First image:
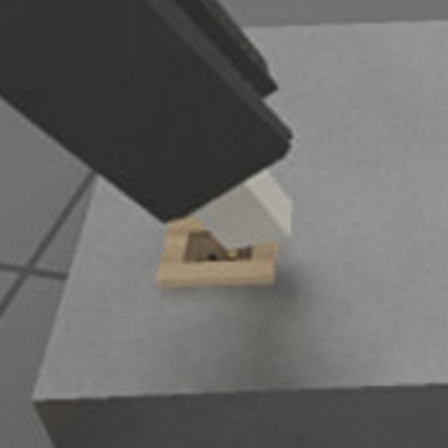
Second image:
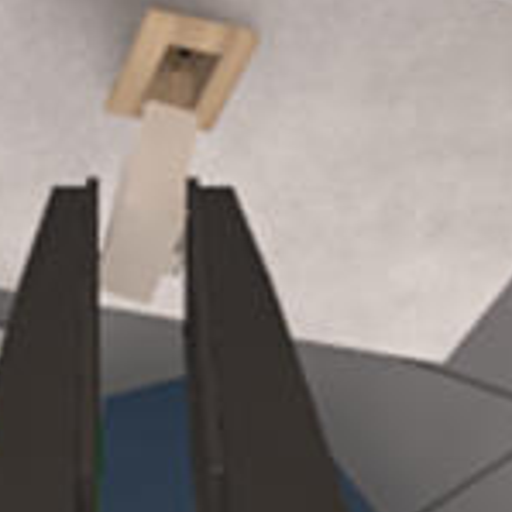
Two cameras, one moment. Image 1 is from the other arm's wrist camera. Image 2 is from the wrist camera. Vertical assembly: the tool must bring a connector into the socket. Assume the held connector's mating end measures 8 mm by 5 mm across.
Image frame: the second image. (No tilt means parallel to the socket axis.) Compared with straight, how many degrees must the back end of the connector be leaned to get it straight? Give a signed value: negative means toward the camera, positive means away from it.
+18°
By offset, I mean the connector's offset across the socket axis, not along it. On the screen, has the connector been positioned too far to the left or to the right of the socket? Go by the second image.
It has been positioned too far to the left.
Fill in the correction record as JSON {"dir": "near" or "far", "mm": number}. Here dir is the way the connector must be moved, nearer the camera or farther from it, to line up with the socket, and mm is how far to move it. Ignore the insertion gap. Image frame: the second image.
{"dir": "near", "mm": 5.1}
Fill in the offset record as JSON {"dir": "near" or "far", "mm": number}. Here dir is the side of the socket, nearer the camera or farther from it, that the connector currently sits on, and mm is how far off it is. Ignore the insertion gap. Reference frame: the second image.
{"dir": "far", "mm": 5.1}
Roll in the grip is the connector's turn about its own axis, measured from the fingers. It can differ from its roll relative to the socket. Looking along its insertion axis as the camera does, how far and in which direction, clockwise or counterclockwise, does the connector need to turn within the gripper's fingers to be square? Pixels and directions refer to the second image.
It needs to turn 18° counterclockwise in the fingers.
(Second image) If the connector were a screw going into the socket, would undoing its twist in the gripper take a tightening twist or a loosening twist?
It would take a loosening twist of 18 degrees.
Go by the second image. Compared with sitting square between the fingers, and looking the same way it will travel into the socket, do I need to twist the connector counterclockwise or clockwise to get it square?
counterclockwise
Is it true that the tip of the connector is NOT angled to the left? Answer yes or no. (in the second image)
yes
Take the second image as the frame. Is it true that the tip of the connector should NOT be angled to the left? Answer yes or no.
no
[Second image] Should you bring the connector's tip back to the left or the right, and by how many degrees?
The left, 7°
